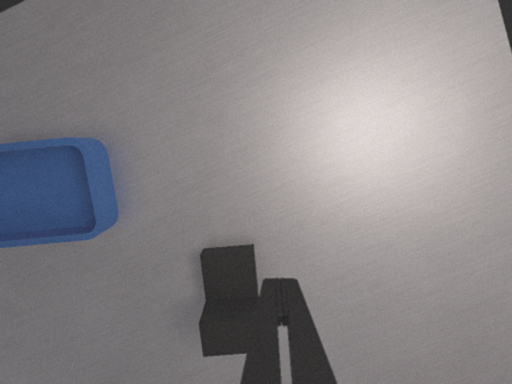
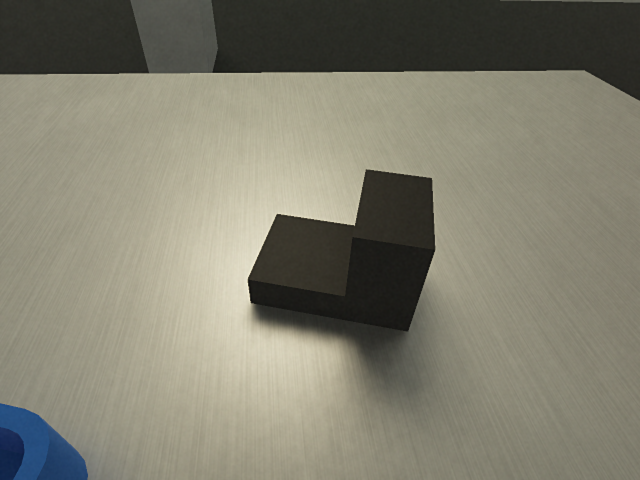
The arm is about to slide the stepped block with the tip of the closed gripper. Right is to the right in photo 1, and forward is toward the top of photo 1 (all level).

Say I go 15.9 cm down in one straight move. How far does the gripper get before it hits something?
About 14.4 cm
